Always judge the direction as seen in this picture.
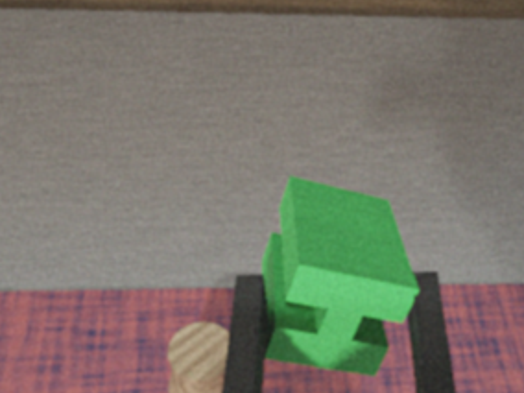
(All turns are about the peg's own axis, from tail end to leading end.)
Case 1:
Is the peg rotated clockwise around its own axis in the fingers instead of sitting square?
Yes
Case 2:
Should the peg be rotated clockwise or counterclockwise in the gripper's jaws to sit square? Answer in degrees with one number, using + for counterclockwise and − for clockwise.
+19
